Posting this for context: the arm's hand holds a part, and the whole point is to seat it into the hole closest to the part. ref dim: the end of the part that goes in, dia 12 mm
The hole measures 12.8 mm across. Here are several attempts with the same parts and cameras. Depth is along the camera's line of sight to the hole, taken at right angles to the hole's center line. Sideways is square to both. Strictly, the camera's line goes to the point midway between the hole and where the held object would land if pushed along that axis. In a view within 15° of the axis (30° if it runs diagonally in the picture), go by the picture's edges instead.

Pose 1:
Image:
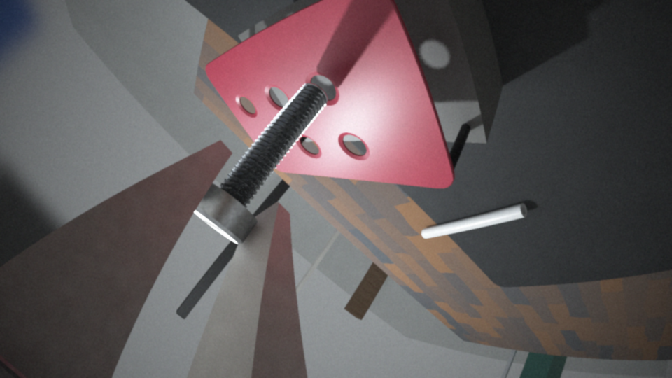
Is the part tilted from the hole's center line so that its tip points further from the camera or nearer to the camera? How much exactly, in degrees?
Nearer, 3 degrees
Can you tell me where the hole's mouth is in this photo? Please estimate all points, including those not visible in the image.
(321, 89)

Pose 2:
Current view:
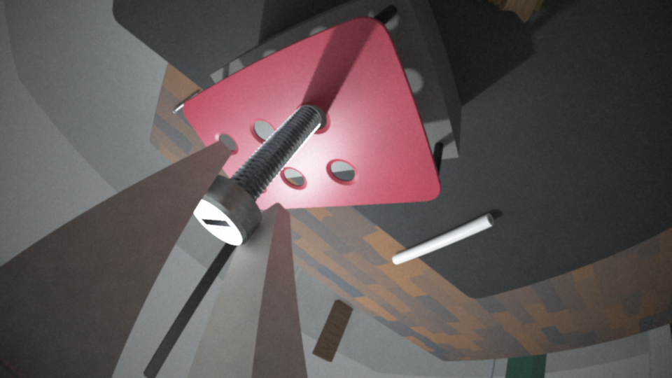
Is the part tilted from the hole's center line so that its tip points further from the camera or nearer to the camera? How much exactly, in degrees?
Nearer, 2 degrees
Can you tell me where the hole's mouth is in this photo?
(312, 118)

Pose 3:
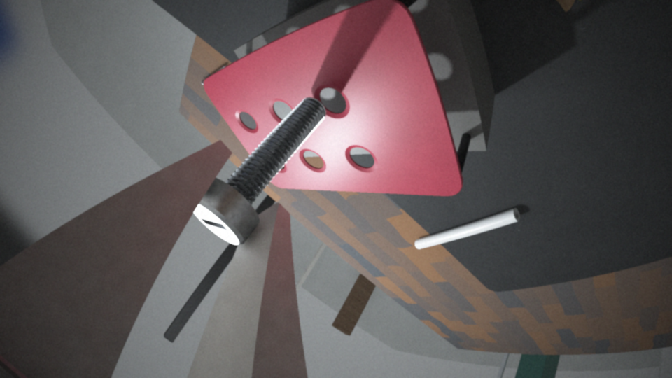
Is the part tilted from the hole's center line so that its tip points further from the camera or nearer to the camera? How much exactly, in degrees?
0 degrees
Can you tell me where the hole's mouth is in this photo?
(331, 102)

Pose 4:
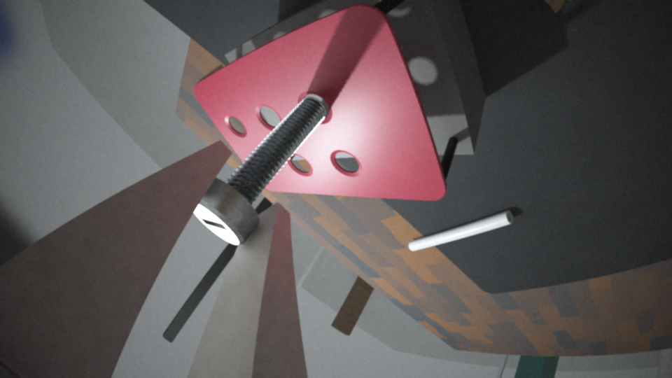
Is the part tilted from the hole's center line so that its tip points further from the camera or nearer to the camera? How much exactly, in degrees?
0 degrees
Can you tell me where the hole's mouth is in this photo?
(314, 108)
